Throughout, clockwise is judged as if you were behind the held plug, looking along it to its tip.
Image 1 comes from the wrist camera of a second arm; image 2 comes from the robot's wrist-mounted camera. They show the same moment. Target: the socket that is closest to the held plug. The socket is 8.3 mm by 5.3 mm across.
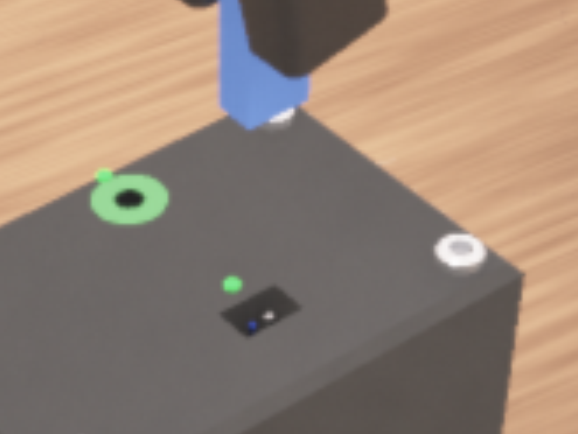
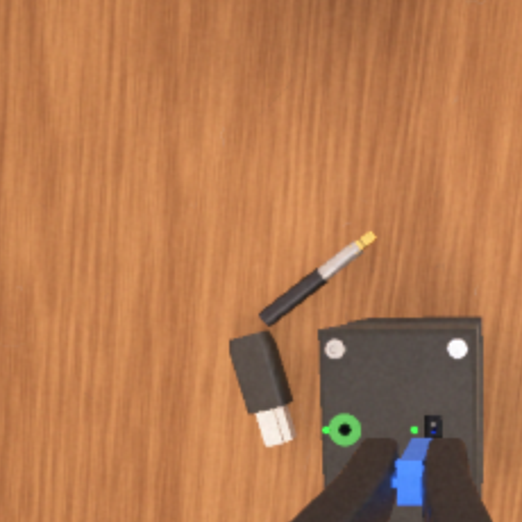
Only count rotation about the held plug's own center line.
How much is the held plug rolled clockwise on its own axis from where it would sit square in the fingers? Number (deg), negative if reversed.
0.0
